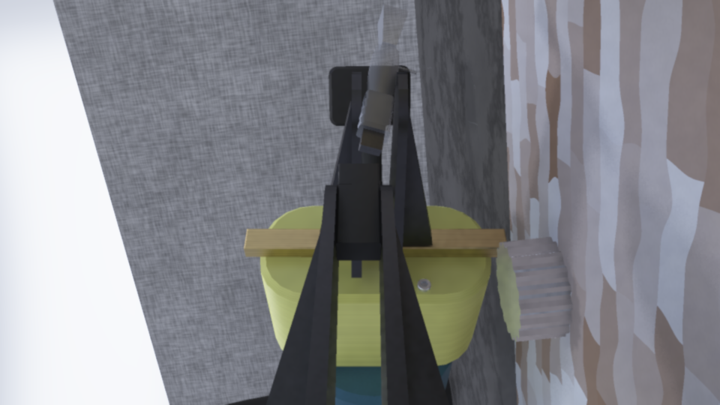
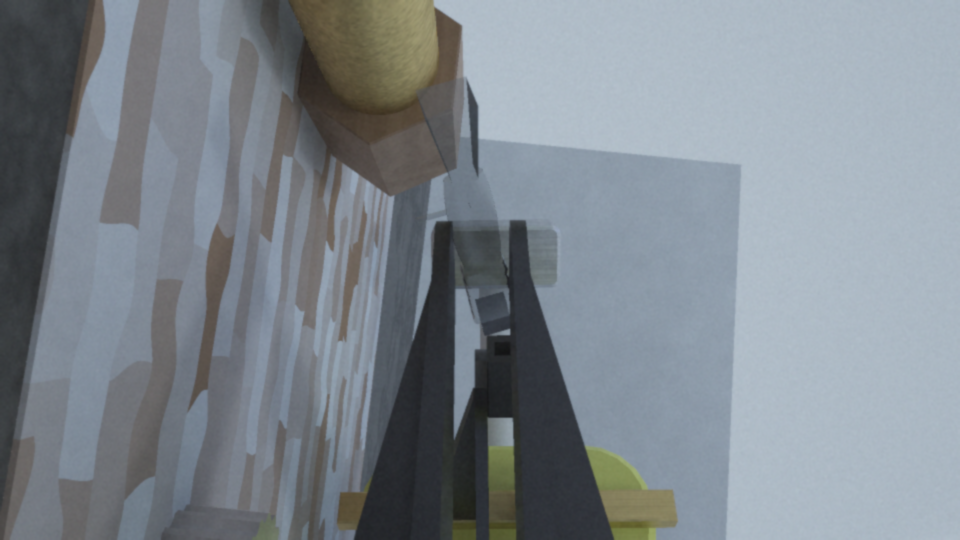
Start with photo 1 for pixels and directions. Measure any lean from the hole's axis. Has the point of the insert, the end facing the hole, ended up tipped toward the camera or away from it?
Away from it

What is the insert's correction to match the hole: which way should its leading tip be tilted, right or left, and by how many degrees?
Right, 8 degrees

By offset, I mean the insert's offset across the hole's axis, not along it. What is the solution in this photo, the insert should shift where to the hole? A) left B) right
A

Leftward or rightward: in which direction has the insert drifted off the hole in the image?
Rightward
